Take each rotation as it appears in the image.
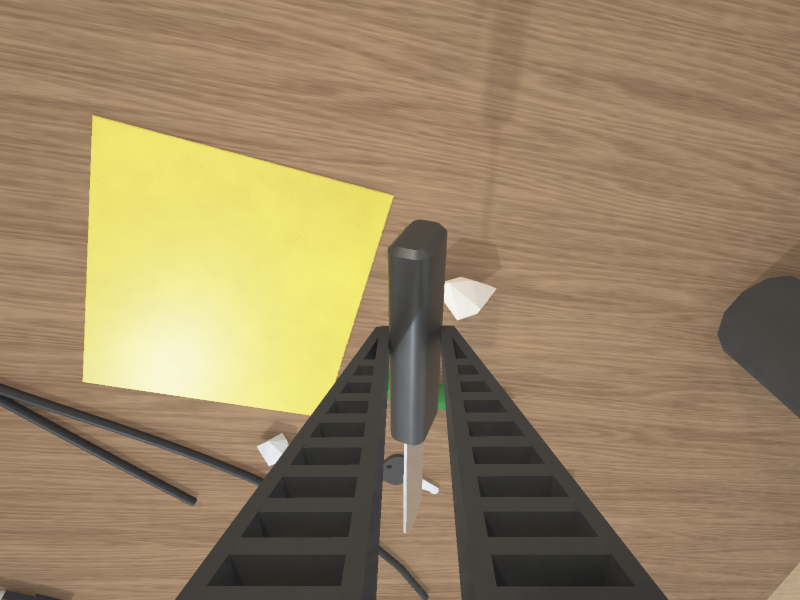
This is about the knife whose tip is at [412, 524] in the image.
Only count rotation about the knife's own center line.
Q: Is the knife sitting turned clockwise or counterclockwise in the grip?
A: Clockwise
